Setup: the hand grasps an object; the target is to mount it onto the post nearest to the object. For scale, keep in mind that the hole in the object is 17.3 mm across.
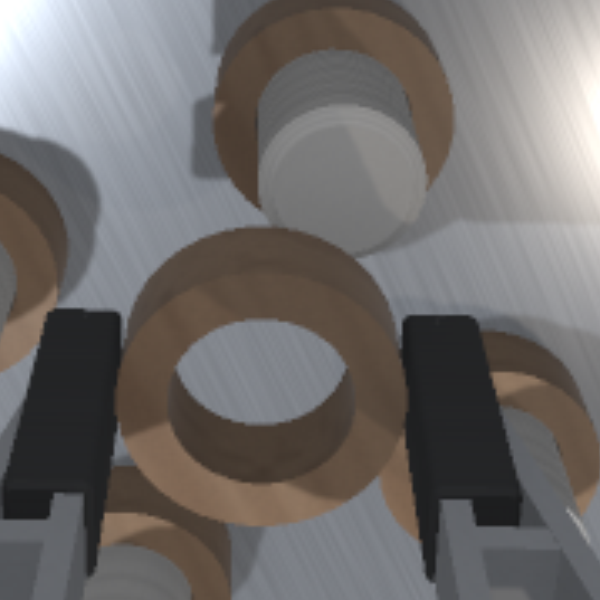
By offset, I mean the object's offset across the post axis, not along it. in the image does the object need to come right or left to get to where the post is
right
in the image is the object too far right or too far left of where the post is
too far left
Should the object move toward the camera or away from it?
toward
